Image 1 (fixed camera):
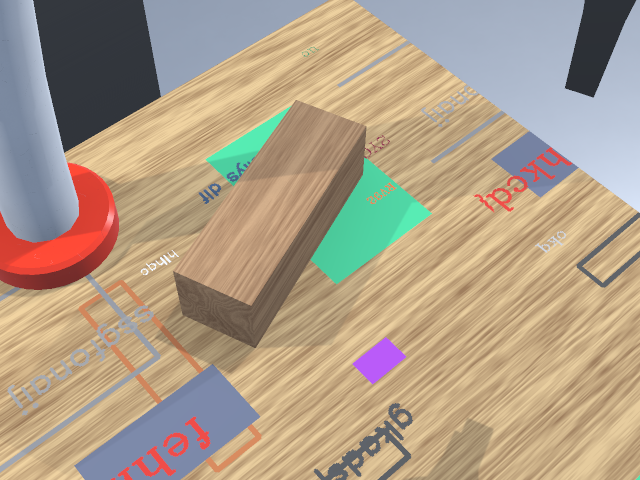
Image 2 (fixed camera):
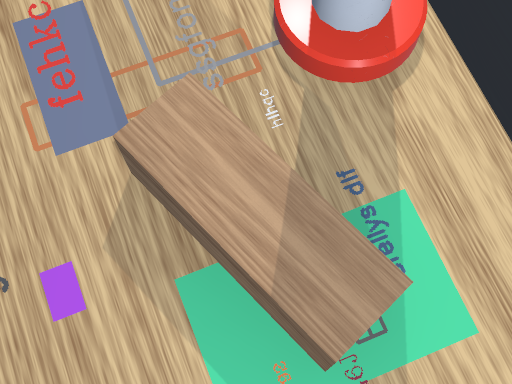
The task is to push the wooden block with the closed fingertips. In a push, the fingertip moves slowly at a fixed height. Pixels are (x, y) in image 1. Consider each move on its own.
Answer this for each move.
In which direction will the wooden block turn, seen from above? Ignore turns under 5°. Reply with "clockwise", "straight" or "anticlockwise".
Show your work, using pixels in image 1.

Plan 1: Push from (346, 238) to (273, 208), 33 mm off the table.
Center of mass: (276, 218)
The line of the push goes through the center of mass.
That leaves almost no lever to turn it.
Answer: straight

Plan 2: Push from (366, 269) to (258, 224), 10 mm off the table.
Center of mass: (276, 218)
The line of the push goes through the center of mass.
That leaves almost no lever to turn it.
Answer: straight

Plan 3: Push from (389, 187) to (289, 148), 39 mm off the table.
Center of mass: (276, 218)
Looking along the push, its line passes 44 mm right of the center of mass.
Pushing on the right turns it counterclockwise.
Answer: anticlockwise
